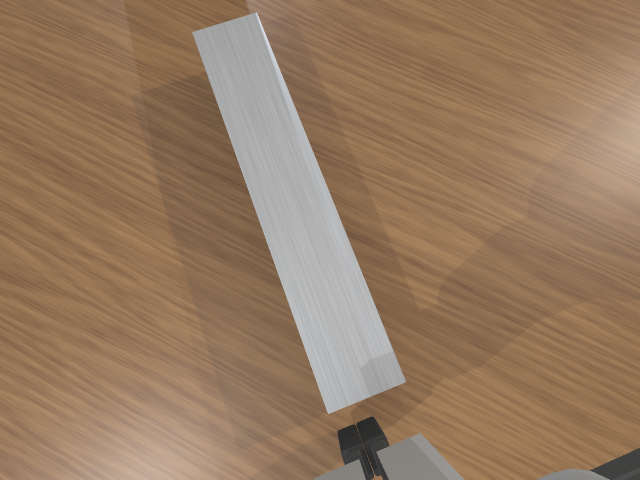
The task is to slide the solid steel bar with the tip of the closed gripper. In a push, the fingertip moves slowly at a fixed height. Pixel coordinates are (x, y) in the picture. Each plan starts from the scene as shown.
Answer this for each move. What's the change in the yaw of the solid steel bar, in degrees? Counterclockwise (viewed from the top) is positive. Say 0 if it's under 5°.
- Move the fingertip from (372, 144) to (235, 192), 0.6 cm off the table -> 29
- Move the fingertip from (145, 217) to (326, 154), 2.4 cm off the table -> -28
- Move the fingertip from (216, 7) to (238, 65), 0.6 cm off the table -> 0
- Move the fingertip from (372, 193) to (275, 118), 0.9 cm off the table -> 9
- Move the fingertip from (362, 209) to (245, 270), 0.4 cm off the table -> -33
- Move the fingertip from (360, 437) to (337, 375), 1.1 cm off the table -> 0
